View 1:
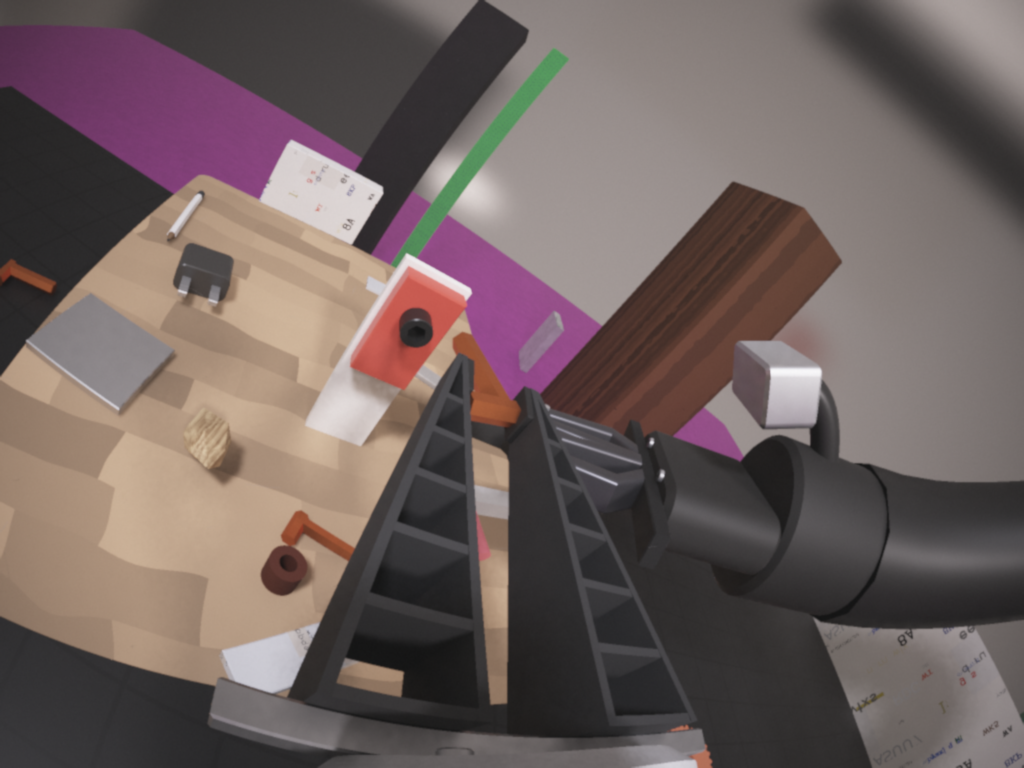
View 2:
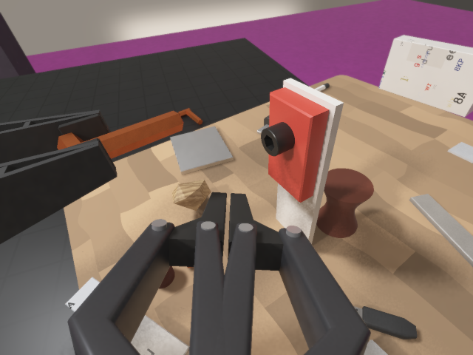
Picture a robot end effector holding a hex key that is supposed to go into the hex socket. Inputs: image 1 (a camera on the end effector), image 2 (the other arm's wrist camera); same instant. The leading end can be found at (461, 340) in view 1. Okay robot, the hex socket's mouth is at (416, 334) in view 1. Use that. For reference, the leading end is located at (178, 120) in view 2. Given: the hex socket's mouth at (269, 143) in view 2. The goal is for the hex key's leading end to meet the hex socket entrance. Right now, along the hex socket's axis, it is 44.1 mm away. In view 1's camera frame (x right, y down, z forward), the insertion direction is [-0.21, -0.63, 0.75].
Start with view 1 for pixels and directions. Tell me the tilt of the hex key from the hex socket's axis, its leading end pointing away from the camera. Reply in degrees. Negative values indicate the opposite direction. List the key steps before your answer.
Leading end at (461, 340)
30 mm back along its center line: (492, 396)
If it were straight, that would be at (474, 396)
The difference has a component of 3.9 px further from the camera
At about 2.48 px/mm, that's 3.9 / 2.48 = 1.6 mm
Its tail end leans asin(1.6 / 30) = 3° that way, so its leading end points nearer to the camera
=> -3
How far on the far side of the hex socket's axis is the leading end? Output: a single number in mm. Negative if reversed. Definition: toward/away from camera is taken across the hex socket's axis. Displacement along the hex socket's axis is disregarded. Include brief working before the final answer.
View 1: leading end at (461, 340), hex socket at (416, 334)
View 2: leading end at (178, 120), hex socket at (269, 143)
Let g be the gap along the axis, d the offset away from view 1's camera, and s the offset to the right in view 1
s ≈ 17.4 mm
In view 1 it looks 3.4 mm out along the axis: 0.55 g + 0.84 d - 0.06 s = 3.4
In view 2 it looks 29.2 mm out along the axis: 0.87 g + 0.02 d - 0.5 s = 29.2
Solving: g = 44.1 mm, d = -23.6 mm
=> -23.6
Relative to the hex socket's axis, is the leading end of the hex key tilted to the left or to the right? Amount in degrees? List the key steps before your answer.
Leading end at (461, 340)
30 mm back along its center line: (492, 396)
If it were straight, that would be at (474, 396)
The difference has a component of 18.7 px to the right
At about 3.3 px/mm, that's 18.7 / 3.3 = 5.7 mm
Its tail end leans asin(5.7 / 30) = 11° that way, so its leading end points to the left
=> left, 11 deg
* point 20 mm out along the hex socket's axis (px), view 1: (418, 360)
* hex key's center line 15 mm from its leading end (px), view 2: (143, 133)
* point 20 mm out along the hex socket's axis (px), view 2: (236, 157)
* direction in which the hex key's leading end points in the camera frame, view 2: [0.75, -0.43, 0.51]
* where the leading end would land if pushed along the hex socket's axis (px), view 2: (268, 89)
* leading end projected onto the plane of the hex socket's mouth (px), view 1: (449, 283)
